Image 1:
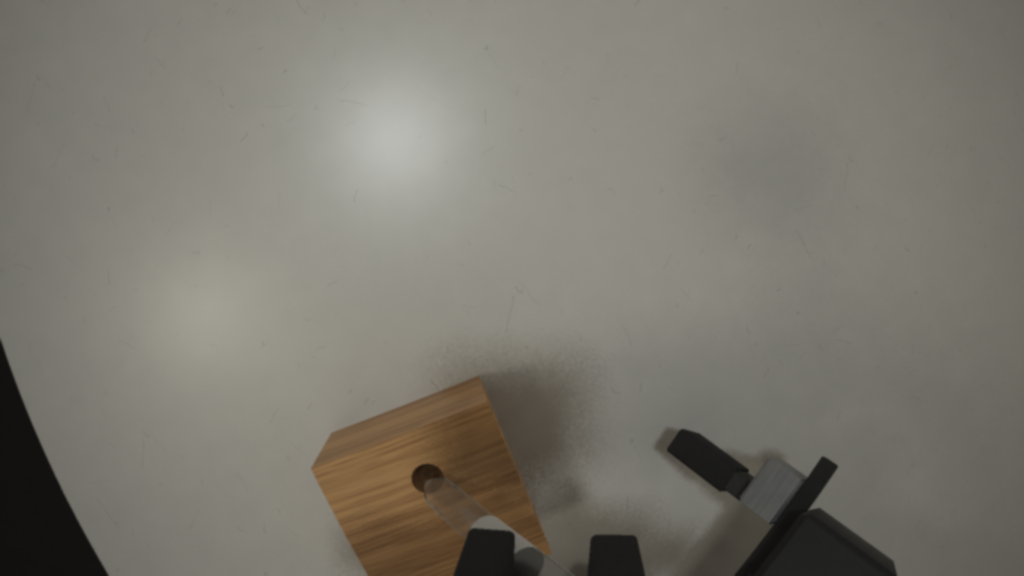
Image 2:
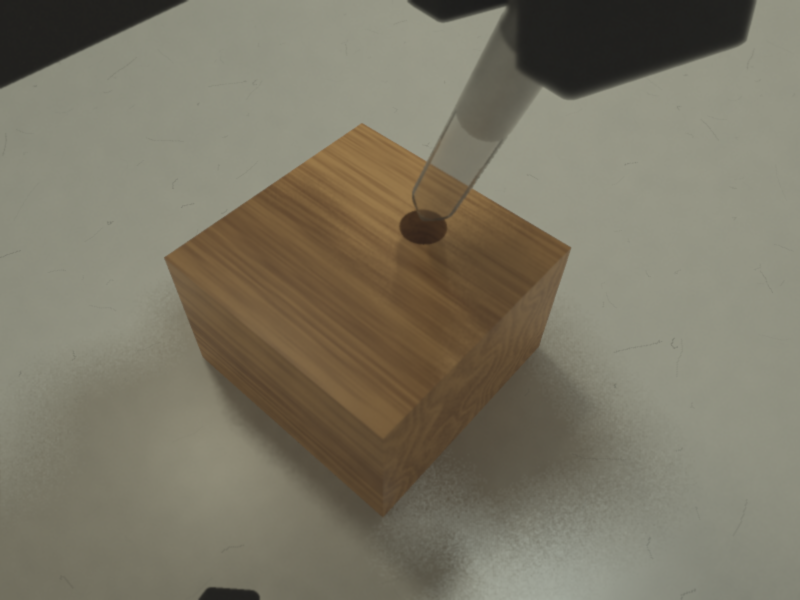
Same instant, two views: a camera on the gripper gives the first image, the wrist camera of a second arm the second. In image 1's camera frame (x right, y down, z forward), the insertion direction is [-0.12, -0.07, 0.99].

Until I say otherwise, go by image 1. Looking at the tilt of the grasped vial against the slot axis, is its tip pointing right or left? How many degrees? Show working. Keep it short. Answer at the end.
Tip at (428,483)
50 mm back along its center line: (507,551)
If it were straight, that would be at (425,565)
The difference has a component of 82.5 px right
At about 4.33 px/mm, that's 82.5 / 4.33 = 19.1 mm
Its back end leans asin(19.1 / 50) = 22° that way, so its tip points left
So: 22 deg left
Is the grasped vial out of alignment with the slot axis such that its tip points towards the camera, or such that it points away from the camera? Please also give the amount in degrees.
3 deg away
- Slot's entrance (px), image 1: (427,478)
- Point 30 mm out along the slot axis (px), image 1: (426,521)
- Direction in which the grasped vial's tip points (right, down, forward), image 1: [-0.49, -0.04, 0.87]
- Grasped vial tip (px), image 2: (424,215)
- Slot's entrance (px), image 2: (423,226)
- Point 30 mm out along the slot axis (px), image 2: (431,110)
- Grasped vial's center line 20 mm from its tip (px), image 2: (451,170)
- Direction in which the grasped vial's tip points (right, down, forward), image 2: [-0.21, 0.29, 0.93]
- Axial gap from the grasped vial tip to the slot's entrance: 3.5 mm
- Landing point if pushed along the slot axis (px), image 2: (423,227)
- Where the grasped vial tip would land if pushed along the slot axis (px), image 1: (428,478)
